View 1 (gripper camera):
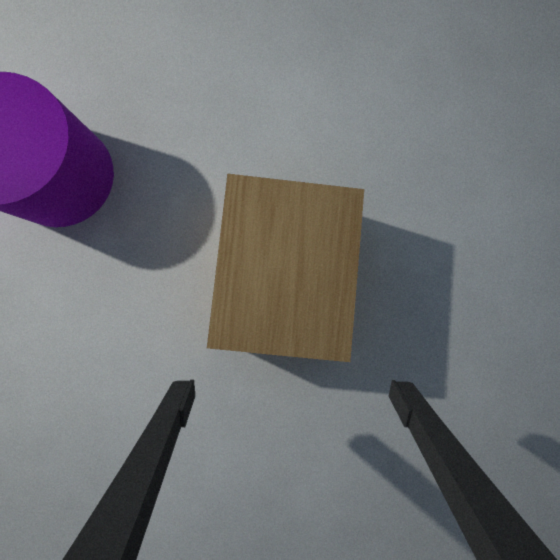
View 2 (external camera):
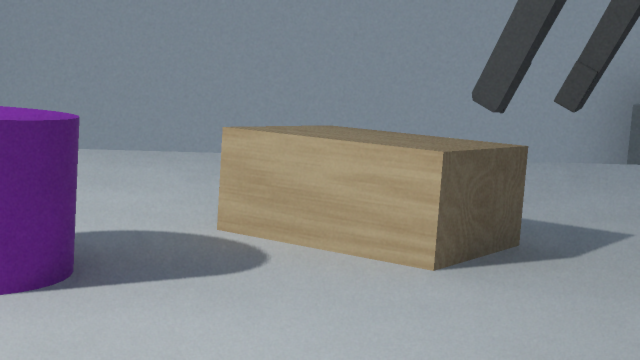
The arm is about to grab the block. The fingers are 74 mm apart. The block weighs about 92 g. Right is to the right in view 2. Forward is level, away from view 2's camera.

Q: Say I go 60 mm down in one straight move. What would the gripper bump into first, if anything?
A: The table
